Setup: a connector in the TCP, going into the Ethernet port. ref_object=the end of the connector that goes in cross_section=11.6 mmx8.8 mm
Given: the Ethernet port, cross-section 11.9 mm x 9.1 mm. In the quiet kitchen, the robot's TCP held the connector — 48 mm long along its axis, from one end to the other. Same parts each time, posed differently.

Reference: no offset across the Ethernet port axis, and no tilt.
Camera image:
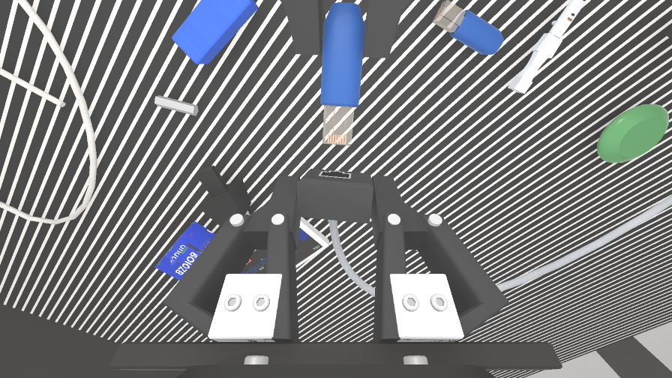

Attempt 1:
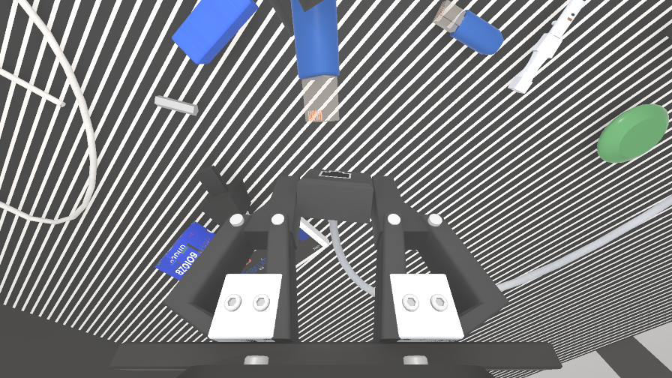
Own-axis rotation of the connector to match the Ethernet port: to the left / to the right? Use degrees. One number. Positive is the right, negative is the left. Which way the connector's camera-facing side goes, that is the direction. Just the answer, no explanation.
+39.0
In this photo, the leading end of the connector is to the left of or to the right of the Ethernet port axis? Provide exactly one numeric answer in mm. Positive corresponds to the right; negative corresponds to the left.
-6.4
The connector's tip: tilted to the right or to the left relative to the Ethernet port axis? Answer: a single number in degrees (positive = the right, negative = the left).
+6.8
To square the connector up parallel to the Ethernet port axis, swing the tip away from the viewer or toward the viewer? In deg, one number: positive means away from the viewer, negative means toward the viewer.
-0.9

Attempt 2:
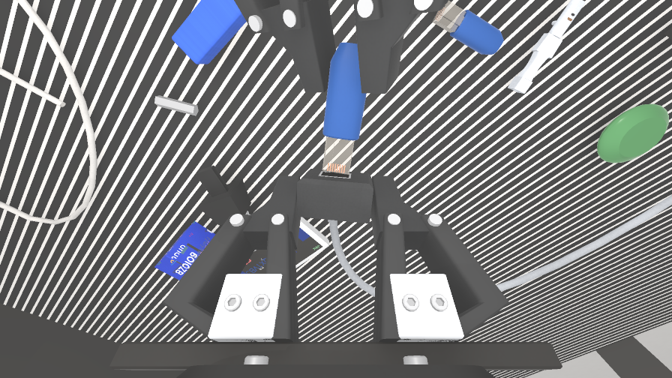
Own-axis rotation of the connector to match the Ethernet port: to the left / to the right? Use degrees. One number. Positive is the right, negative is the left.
-2.3
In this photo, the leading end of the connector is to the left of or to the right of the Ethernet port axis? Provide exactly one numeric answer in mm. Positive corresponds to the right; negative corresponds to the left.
+0.2
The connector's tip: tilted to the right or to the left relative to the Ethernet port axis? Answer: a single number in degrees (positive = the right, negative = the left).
-4.2
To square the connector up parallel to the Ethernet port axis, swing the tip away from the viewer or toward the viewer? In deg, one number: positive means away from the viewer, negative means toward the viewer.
-4.0

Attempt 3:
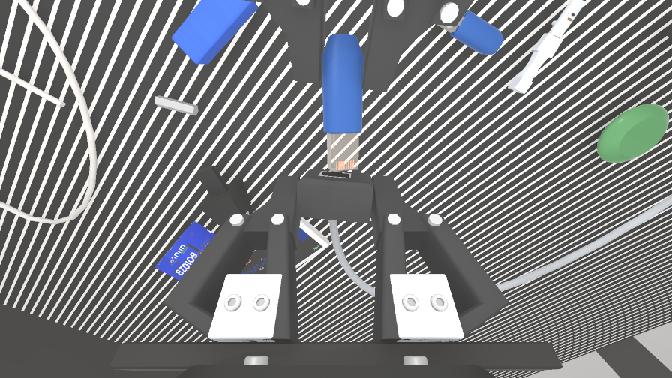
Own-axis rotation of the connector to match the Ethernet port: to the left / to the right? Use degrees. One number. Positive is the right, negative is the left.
-20.5
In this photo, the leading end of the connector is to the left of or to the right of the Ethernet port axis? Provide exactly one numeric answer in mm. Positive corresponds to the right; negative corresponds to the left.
+3.0
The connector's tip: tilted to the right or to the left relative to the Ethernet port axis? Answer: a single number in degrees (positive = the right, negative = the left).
+4.1

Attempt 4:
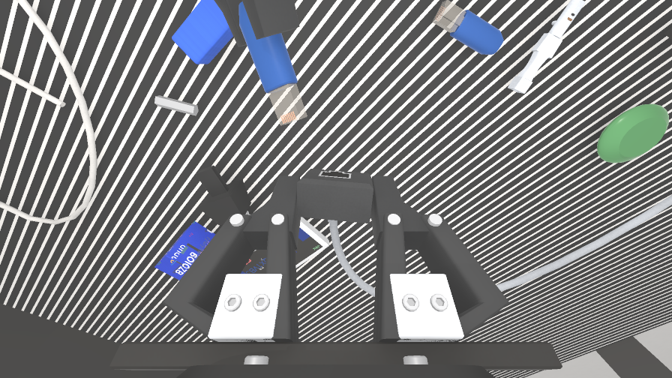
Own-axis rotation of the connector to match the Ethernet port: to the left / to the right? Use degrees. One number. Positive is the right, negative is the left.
+18.7
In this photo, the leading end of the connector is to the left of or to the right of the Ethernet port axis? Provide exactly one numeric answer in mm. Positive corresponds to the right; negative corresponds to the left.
-19.3
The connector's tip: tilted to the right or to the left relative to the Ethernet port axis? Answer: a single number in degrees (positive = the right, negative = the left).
+21.2

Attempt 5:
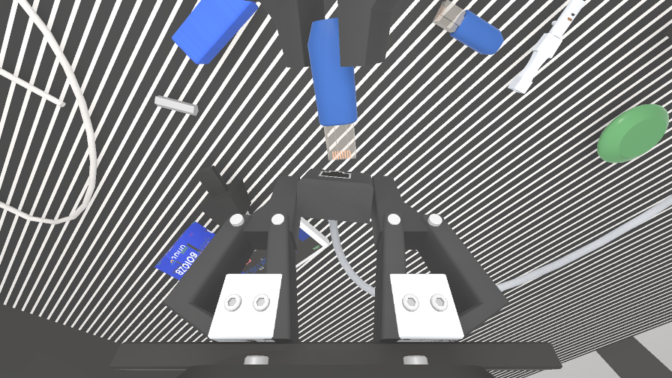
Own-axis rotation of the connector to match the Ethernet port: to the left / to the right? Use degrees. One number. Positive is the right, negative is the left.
-0.1
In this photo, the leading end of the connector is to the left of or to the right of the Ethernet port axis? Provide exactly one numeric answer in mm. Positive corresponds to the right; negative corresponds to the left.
+2.6
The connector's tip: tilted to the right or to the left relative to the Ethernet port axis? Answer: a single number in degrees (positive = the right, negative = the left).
+10.0
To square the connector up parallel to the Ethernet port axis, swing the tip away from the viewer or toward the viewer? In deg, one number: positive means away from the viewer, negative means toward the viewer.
-11.5

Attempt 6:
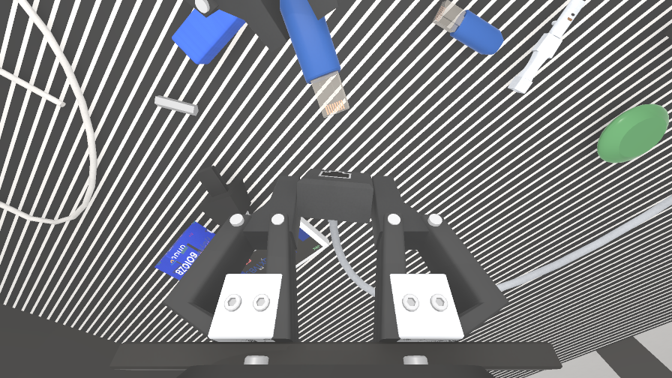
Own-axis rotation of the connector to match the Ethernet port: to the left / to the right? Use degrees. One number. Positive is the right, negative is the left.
-8.0
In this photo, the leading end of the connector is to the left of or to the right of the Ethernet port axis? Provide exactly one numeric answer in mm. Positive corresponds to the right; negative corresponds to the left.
-1.2
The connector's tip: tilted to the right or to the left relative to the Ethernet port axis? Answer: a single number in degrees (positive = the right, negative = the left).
+23.2
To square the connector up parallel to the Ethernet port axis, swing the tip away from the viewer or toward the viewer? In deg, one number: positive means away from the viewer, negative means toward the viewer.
+1.3

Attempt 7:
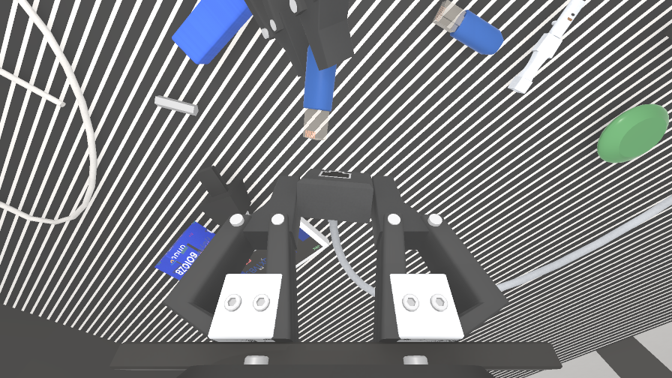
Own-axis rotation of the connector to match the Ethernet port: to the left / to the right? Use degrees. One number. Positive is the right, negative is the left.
+36.4
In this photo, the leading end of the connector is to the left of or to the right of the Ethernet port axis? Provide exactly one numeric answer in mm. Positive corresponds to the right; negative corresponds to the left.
-10.9
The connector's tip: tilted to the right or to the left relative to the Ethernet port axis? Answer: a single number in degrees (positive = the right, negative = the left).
-3.6
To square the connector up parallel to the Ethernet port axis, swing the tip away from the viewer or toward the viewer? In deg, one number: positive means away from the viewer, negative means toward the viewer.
-0.4
